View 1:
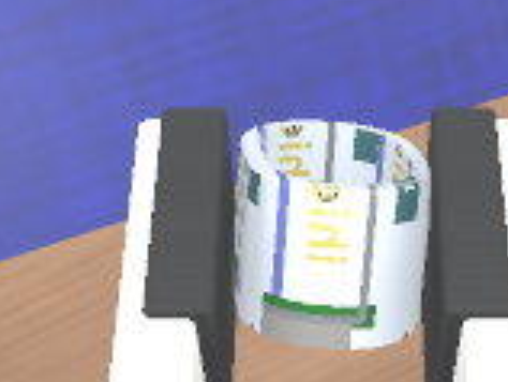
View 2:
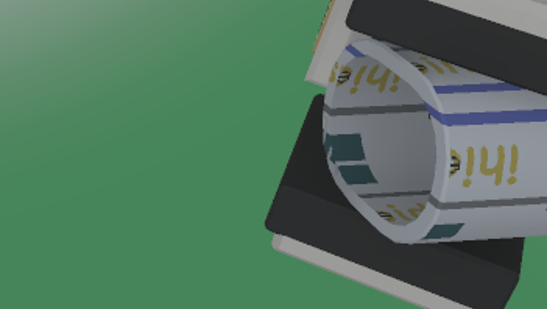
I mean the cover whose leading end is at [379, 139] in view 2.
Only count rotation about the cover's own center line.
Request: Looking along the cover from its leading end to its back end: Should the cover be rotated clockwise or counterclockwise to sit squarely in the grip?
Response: clockwise
